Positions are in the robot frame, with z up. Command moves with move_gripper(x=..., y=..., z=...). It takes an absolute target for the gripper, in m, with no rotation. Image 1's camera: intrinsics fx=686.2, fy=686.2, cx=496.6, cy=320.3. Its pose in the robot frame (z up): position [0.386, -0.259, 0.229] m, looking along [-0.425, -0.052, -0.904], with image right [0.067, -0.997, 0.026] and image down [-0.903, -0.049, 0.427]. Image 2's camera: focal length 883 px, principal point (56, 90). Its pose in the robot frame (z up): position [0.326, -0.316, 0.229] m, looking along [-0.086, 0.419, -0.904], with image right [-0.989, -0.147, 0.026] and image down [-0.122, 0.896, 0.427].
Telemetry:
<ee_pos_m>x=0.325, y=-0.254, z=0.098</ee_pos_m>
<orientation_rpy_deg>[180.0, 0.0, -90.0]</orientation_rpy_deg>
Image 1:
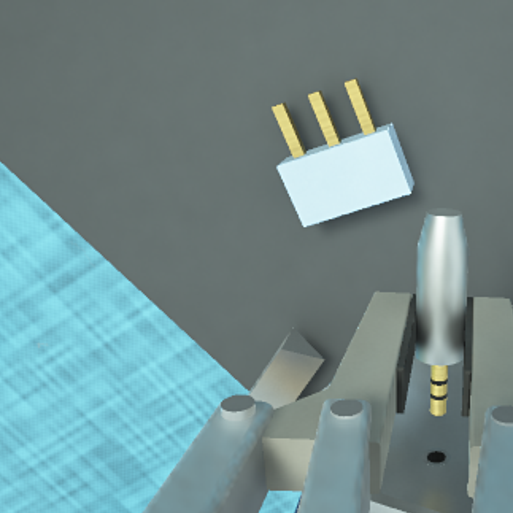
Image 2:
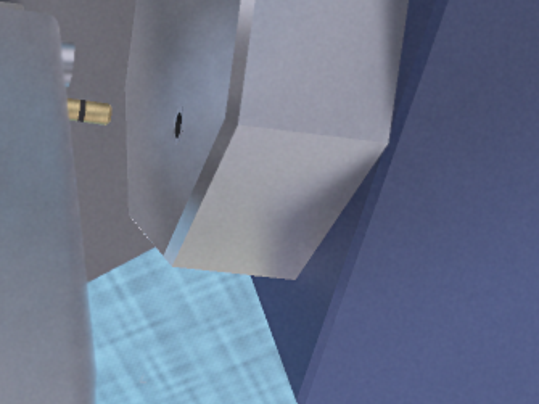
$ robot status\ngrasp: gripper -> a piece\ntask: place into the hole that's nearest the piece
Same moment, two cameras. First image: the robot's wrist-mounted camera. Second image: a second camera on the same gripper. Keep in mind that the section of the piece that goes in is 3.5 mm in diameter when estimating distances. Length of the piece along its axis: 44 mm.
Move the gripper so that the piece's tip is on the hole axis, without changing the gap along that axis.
move_gripper(x=0.325, y=-0.254, z=0.099)
